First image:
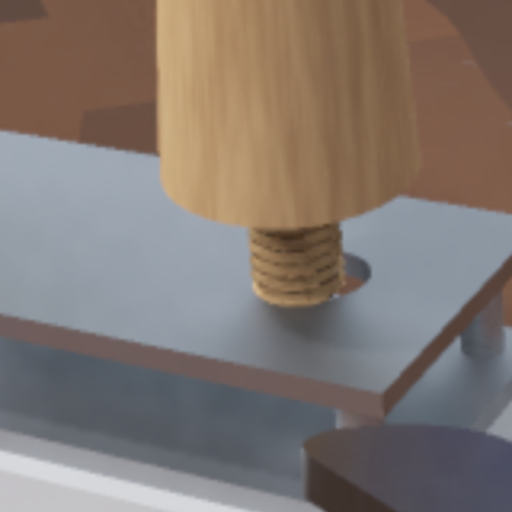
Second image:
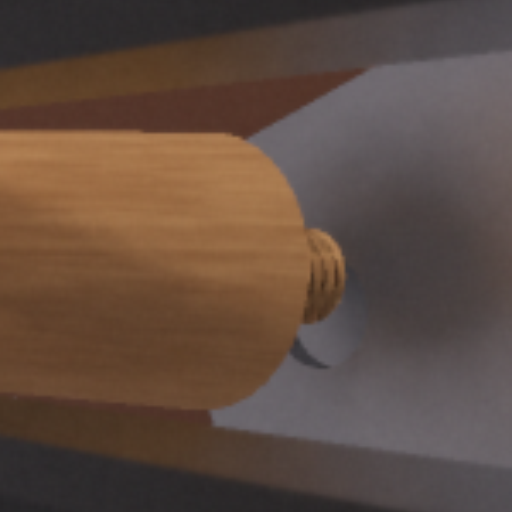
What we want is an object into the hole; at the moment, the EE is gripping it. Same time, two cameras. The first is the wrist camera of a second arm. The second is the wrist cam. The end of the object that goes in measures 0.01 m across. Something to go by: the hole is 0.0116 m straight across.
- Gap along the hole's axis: 0 mm
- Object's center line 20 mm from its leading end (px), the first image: (286, 113)
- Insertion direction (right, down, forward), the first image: [0.07, 0.95, 0.29]

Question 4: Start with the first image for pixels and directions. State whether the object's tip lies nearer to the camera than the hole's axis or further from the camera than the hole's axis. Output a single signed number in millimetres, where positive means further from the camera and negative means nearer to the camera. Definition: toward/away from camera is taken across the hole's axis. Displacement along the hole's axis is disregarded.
-3

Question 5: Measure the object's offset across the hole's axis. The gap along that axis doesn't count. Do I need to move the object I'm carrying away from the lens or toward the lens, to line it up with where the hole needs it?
I need to move it away from the lens.
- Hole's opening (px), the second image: (319, 310)

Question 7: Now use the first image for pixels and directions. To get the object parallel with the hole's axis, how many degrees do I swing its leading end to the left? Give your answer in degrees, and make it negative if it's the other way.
-0.2
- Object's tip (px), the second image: (309, 276)
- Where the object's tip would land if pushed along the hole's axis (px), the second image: (312, 276)
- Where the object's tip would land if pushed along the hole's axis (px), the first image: (298, 288)
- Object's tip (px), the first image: (298, 284)
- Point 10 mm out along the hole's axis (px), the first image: (311, 188)

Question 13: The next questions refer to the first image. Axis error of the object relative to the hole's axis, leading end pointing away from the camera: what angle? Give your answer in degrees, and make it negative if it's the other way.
+3.2

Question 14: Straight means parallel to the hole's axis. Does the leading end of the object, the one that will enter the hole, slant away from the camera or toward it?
away
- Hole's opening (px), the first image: (317, 274)
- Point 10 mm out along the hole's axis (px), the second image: (246, 311)
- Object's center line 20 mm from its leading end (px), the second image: (153, 268)
